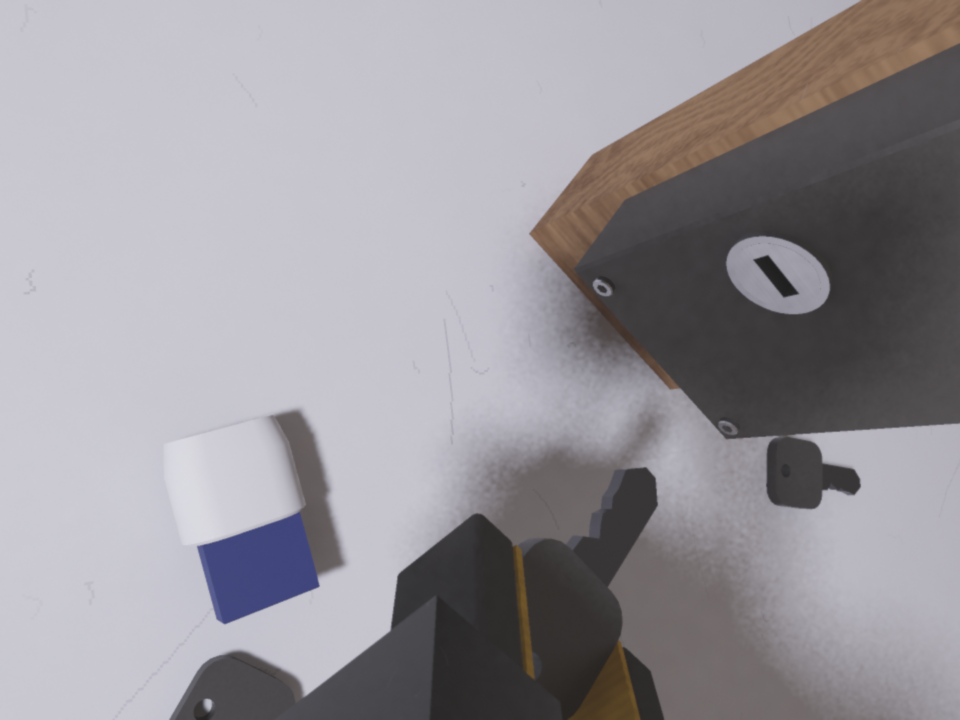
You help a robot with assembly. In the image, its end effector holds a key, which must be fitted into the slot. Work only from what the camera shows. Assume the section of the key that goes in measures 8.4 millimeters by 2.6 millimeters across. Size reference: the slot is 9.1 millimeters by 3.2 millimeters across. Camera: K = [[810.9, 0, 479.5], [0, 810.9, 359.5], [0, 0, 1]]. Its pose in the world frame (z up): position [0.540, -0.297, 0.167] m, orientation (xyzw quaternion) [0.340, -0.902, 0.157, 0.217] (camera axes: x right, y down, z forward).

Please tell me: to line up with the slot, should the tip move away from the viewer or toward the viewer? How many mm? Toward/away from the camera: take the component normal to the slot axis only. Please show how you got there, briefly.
Tip at (645, 472), slot at (776, 276)
Gap along the axis ≈ 39.0 mm
Pushed straight in, it lands at (747, 299)
Its miss has a component of 33.8 px away from the viewer
Scale that way ≈ 3.87 px/mm
Offset = 33.8 / 3.87 = 8.7 mm
Final answer: Toward, 8.7 mm

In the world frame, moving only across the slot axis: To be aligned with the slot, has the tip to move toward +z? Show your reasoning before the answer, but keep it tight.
Move to the right ≈ 2.2 mm, along [-0.83, 0.00, 0.56]
Move away from the viewer ≈ -8.7 mm, along [-0.56, 0.00, -0.83]
z: 2.2 × 0.56 + -8.7 × -0.83 = 8.5 mm
Final answer: Yes

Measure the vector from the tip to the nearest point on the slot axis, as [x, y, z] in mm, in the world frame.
[3.0, 0.0, 8.5]

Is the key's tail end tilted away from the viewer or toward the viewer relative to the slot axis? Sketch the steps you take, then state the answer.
Tip at (645, 472)
30 mm back along its center line: (541, 634)
If it were straight, that would be at (546, 640)
The difference has a component of 1.6 px toward the viewer
At about 1.59 px/mm, that's 1.6 / 1.59 = 1.0 mm
Its tail end leans asin(1.0 / 30) = 2° that way, so its tip points away from the viewer
Final answer: Toward

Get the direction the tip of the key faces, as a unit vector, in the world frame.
[-0.05, -1.00, -0.01]

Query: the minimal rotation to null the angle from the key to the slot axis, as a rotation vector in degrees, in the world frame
[-1, 0, 3]

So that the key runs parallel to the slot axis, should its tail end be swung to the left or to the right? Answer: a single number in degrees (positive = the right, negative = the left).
2

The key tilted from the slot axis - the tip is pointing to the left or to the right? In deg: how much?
Right, 2°

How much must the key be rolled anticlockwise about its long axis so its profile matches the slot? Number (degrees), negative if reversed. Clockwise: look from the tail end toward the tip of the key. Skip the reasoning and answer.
0

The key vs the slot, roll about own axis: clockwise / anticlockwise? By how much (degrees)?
0°

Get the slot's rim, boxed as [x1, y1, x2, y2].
[752, 254, 799, 297]

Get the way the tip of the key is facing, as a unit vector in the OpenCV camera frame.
[0.57, -0.69, 0.45]
